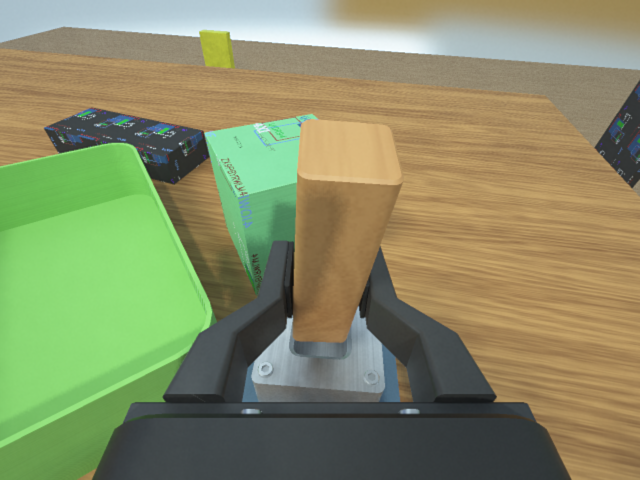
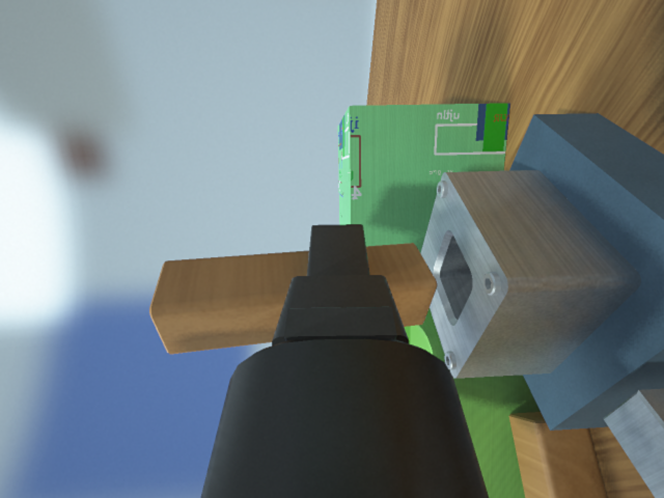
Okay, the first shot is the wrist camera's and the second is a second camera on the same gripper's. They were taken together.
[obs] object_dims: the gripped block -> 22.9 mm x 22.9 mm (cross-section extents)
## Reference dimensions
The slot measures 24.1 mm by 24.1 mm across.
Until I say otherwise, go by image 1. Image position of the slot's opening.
(321, 329)

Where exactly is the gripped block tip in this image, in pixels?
(319, 317)

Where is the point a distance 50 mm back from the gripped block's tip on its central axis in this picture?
(332, 246)

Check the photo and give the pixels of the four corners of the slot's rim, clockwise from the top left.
(298, 305), (347, 309), (347, 355), (292, 351)

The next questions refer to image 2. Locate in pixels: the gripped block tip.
(418, 283)

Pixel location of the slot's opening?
(450, 277)

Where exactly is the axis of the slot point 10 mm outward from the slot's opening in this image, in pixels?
(423, 278)

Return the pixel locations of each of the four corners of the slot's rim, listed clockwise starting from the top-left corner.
(448, 231), (471, 281), (452, 323), (433, 274)

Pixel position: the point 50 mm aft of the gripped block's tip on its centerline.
(281, 296)

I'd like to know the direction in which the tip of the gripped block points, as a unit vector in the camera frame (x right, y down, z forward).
[0.98, -0.07, 0.17]

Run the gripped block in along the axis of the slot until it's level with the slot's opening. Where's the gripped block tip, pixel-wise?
(450, 281)

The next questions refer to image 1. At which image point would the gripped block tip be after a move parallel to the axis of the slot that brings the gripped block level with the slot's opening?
(319, 331)

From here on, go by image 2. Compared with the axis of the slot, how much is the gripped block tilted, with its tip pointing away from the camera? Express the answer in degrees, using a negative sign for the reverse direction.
7

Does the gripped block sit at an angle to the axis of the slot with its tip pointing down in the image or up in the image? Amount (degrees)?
Up, 3°

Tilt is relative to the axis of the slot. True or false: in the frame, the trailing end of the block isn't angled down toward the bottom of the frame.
False

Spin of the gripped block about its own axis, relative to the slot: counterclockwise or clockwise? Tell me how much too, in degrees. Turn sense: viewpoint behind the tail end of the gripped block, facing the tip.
Counterclockwise, 4°

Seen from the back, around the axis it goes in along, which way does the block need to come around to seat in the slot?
Clockwise

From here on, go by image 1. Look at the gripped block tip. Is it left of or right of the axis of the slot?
Left
